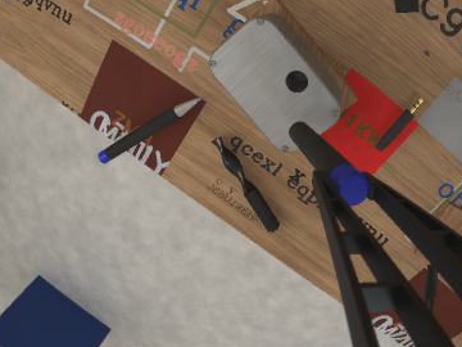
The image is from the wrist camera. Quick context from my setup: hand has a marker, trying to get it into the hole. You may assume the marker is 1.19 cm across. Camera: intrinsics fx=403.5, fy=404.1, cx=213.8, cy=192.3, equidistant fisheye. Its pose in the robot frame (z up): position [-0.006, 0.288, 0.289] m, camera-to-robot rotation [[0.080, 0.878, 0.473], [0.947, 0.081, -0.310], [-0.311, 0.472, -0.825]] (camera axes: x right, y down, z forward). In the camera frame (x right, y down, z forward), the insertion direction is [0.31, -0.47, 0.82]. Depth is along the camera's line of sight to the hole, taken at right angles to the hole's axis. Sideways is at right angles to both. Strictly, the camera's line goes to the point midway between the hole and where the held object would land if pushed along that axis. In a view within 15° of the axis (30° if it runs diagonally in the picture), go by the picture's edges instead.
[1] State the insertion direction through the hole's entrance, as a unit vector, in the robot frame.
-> [0.00, 0.00, -1.00]
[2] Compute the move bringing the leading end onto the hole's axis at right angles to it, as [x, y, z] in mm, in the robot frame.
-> [-25.3, 3.0, 0.0]
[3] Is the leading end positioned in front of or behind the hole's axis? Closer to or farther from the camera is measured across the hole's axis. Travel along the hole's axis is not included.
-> behind
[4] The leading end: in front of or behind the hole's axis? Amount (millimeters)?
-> behind, 24.2 mm
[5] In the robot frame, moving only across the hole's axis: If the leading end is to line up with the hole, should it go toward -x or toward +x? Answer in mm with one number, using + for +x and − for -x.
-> -25.3
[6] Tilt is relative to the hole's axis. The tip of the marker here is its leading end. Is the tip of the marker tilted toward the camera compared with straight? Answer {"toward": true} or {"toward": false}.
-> {"toward": false}
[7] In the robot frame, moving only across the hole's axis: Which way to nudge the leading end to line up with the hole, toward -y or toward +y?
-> +y
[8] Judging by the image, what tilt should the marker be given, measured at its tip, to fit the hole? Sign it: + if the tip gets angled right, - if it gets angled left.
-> 13°
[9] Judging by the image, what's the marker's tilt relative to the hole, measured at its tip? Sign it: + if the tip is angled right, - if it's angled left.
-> -13°
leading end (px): (291, 123)
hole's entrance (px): (296, 81)
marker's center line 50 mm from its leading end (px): (309, 142)
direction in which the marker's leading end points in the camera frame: [0.01, -0.34, 0.94]
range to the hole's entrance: 24.5 cm
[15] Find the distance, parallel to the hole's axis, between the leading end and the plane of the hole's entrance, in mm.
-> Unclear when looking along the axis: roughly 0 to 13 mm. A look from the side would help.
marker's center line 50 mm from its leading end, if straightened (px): (277, 156)
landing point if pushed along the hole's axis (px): (292, 121)
